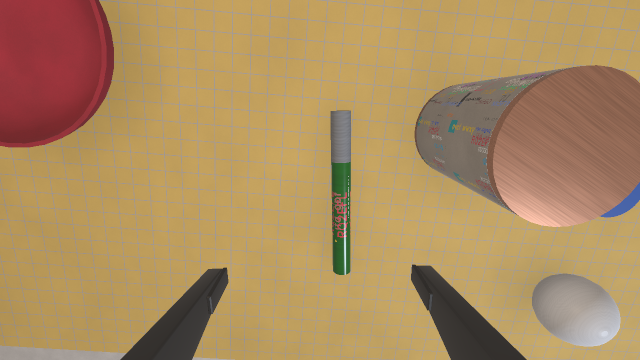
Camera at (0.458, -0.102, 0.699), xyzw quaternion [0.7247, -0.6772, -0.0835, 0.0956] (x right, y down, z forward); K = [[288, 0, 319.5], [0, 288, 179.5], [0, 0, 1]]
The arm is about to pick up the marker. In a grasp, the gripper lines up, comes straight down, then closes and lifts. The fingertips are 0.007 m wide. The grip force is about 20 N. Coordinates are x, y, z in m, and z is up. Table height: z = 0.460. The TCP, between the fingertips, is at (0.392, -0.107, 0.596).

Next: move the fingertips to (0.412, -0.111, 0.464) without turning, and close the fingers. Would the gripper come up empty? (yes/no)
no

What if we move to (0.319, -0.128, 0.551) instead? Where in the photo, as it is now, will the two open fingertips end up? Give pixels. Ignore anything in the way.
(286, 340) and (405, 338)

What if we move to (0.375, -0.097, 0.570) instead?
(225, 273) and (371, 271)

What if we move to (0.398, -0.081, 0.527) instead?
(219, 201) and (336, 199)

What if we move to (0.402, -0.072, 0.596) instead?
(138, 248) and (327, 245)

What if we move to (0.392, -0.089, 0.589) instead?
(190, 262) and (363, 260)

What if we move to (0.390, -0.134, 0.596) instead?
(294, 284) and (475, 281)

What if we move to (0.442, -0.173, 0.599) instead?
(411, 167) and (617, 164)

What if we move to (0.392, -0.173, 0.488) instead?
(356, 199) and (451, 198)
